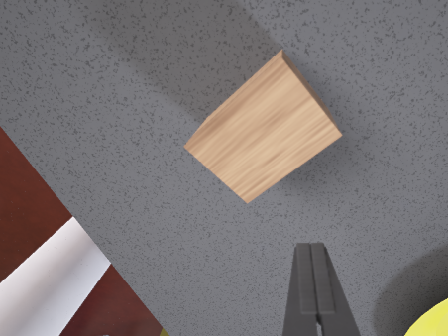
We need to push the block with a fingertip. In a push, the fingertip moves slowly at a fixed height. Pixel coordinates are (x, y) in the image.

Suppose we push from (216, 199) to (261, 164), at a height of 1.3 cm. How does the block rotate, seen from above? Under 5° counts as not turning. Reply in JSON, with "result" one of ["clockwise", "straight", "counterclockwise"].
{"result": "counterclockwise"}
